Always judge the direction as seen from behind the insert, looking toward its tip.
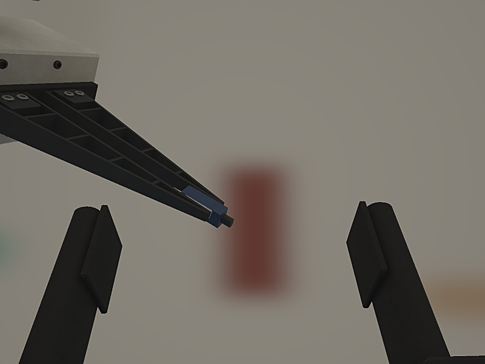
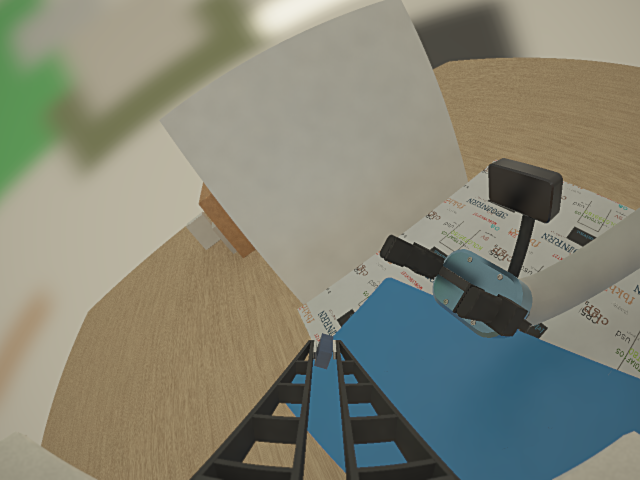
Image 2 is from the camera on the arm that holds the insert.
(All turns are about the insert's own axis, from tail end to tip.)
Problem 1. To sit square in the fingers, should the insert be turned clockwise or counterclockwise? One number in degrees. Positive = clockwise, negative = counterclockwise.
-17
